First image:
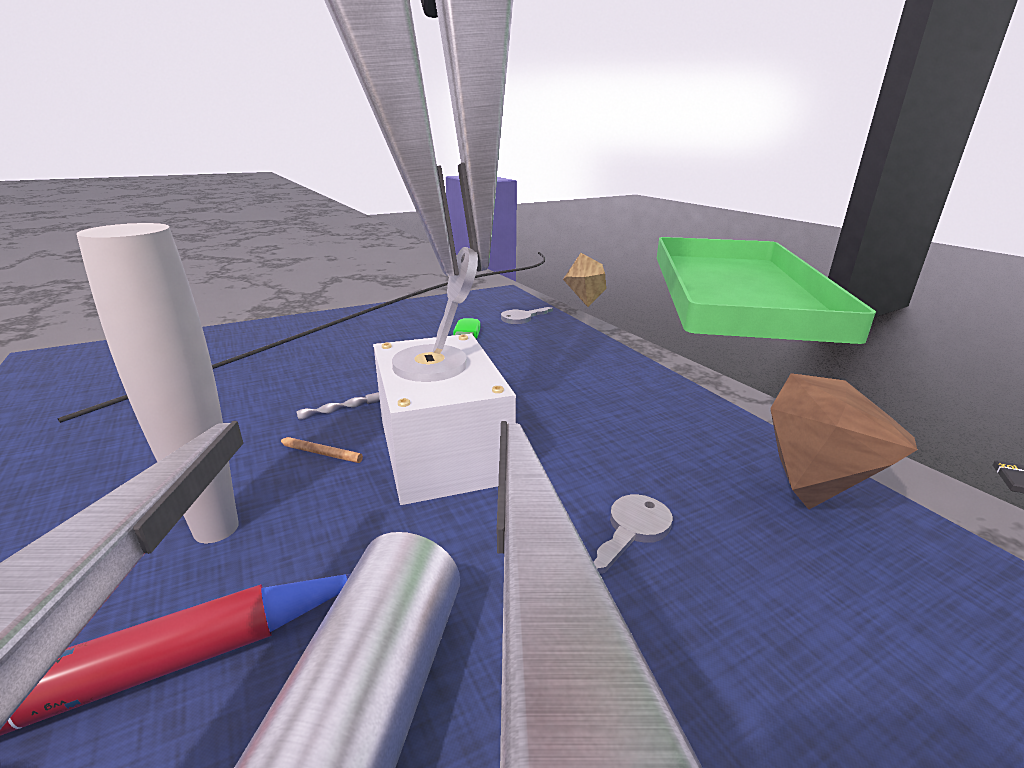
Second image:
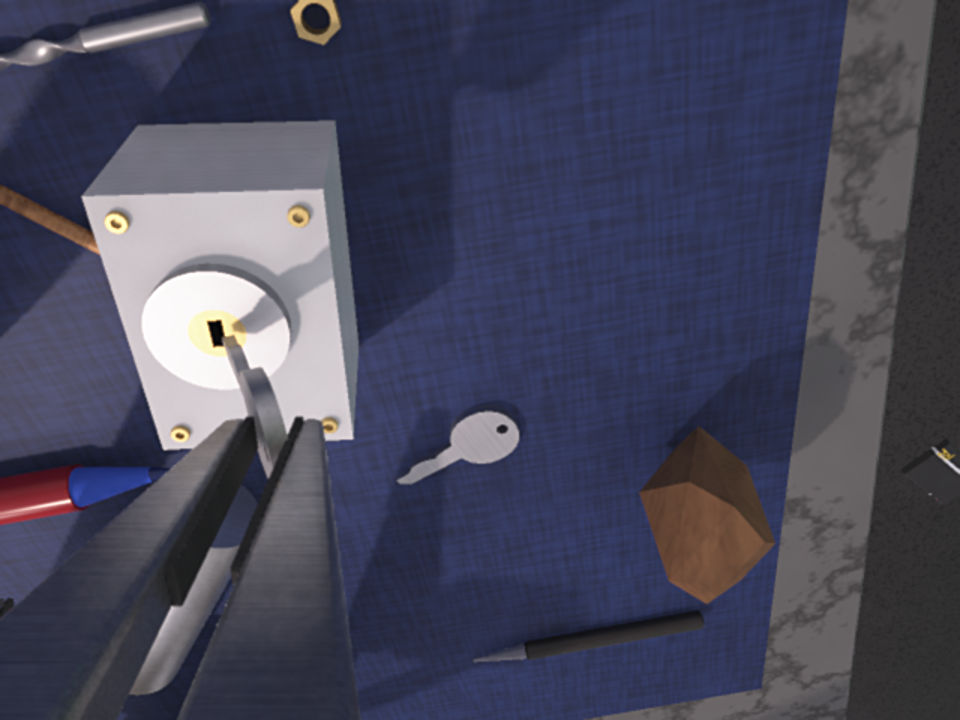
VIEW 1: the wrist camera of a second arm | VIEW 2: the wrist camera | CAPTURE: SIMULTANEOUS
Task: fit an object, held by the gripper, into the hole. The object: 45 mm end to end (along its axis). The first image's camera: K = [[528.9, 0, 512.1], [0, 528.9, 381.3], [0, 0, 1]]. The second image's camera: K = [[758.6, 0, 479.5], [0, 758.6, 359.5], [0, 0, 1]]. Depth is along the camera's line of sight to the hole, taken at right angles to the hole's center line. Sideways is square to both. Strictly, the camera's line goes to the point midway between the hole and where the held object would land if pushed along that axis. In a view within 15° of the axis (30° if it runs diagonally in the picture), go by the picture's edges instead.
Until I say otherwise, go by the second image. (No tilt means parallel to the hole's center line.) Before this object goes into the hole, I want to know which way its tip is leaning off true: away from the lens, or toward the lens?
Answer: Away from the lens
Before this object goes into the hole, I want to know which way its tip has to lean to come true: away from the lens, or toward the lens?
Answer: Toward the lens
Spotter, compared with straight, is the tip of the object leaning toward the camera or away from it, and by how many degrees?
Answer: Away from the camera, 11.4°
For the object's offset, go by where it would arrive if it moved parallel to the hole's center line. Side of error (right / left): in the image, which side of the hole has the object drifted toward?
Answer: Right
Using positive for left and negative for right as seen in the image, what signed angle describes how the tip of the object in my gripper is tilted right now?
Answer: 18.5°
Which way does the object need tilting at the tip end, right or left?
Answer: Right
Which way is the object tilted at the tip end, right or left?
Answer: Left
